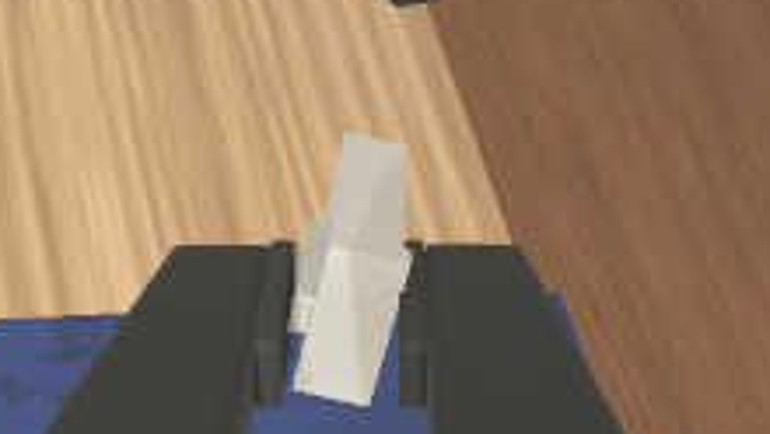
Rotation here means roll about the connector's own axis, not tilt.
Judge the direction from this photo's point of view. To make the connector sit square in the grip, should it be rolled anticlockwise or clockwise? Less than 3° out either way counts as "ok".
anticlockwise
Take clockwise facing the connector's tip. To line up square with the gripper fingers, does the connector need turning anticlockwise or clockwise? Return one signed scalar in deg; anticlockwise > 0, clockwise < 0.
-14.6
